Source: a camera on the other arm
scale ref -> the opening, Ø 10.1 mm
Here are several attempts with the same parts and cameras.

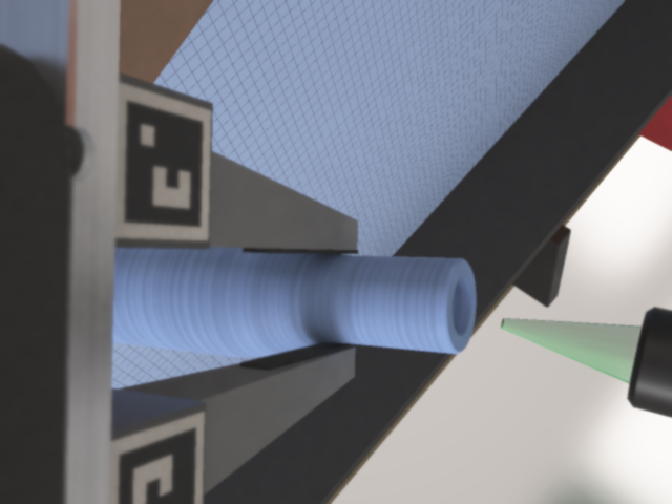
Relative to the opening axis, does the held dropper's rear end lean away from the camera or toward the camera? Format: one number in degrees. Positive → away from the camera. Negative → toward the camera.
3
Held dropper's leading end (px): (502, 323)
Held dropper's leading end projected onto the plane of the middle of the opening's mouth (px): (458, 320)

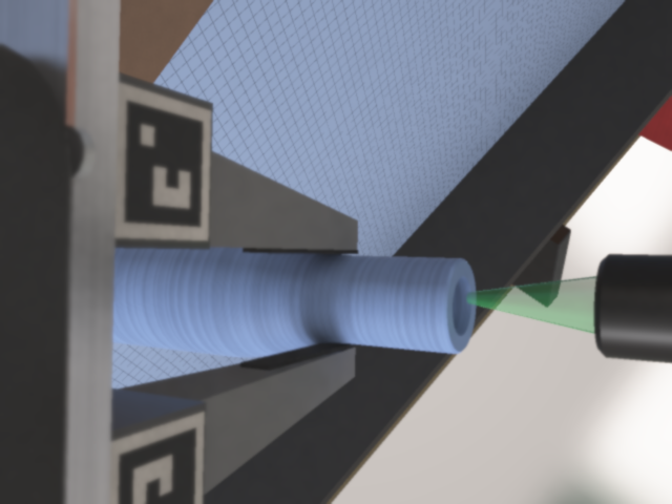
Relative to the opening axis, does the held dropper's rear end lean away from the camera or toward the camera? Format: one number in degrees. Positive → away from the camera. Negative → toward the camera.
0
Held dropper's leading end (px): (468, 297)
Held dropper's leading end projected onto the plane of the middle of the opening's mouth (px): (455, 297)

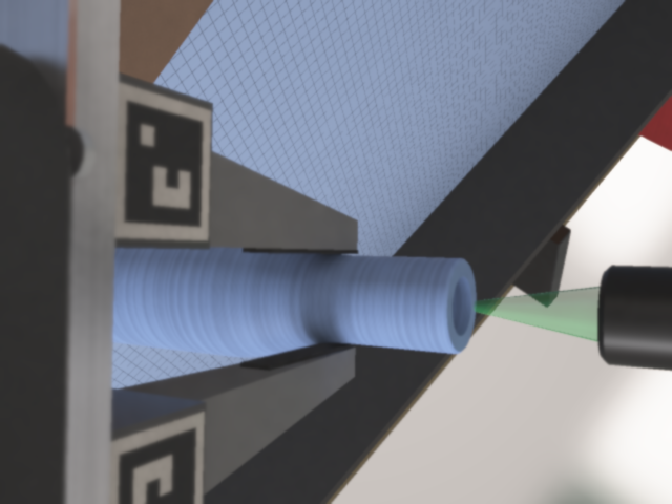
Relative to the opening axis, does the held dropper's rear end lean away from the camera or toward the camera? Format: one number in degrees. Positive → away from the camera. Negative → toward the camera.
0
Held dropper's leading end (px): (475, 306)
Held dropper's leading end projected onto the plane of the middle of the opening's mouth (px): (463, 305)

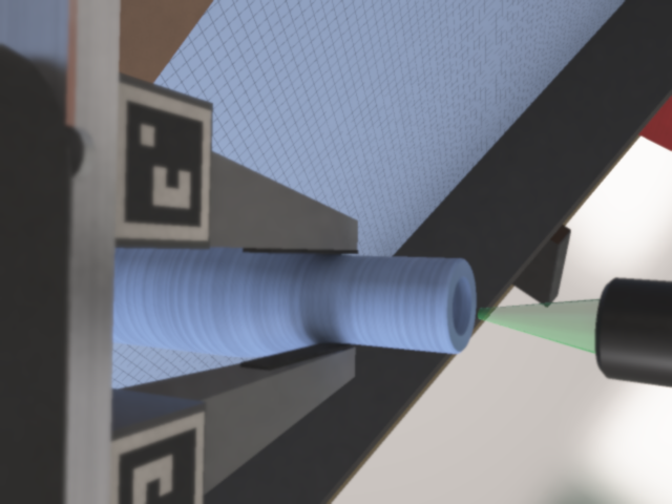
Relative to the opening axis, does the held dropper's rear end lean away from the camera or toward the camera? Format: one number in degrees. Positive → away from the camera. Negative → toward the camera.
-5
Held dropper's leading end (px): (479, 313)
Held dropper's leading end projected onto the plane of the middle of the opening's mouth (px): (464, 312)

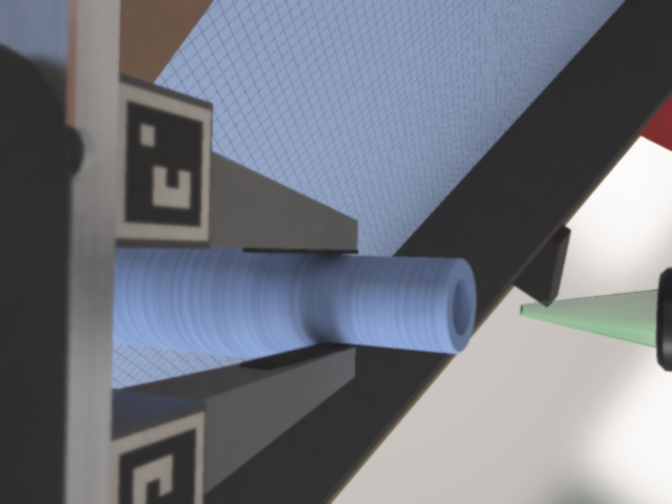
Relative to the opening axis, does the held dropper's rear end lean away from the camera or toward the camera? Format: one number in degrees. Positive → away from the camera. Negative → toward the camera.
0
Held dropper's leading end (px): (521, 309)
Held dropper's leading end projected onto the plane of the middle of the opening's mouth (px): (462, 306)

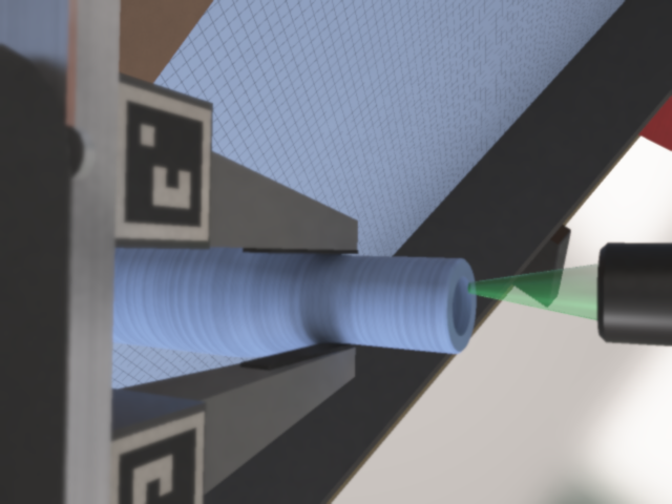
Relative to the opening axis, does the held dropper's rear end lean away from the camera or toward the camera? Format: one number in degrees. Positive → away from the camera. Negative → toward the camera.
4
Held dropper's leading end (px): (469, 287)
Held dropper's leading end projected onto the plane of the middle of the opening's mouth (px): (459, 287)

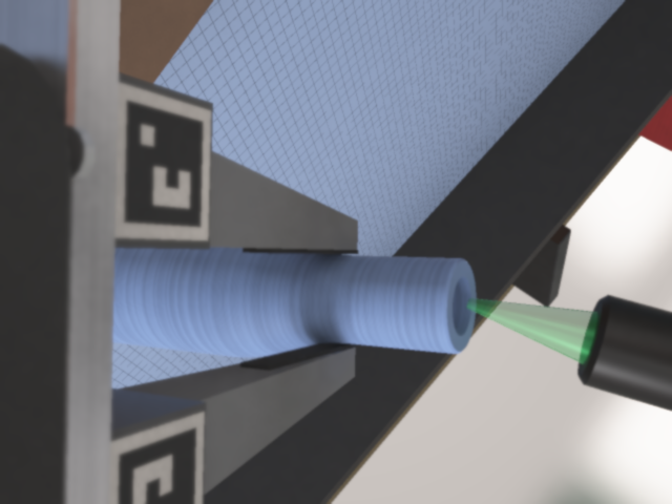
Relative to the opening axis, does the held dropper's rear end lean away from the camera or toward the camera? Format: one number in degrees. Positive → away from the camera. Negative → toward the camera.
16
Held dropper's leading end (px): (468, 302)
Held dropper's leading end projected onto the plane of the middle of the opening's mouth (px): (465, 302)

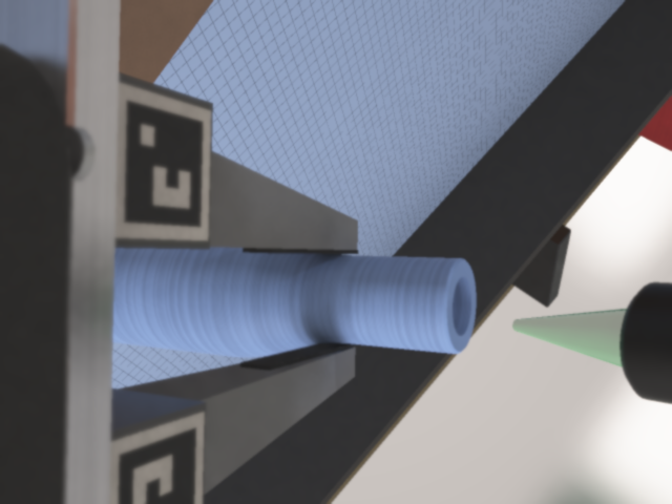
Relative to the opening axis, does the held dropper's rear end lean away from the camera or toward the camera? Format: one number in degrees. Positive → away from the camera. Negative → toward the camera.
-22
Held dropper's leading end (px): (516, 325)
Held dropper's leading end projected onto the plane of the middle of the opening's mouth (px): (449, 320)
